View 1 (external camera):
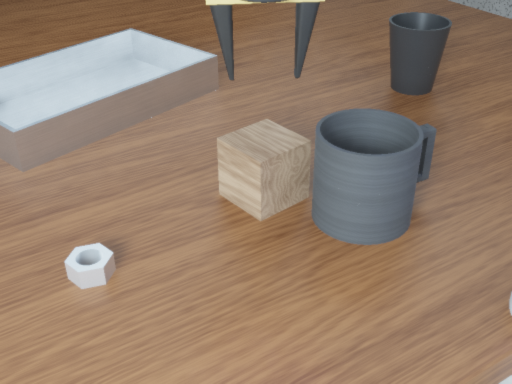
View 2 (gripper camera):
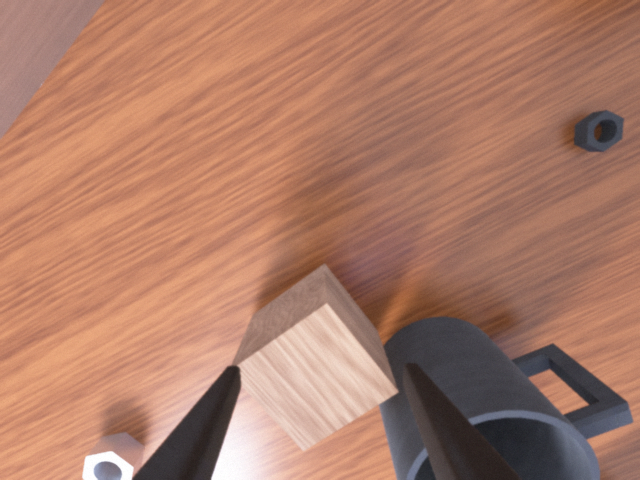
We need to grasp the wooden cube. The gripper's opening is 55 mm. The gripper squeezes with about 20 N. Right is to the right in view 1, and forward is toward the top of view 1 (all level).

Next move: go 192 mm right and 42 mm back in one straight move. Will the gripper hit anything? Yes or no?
No
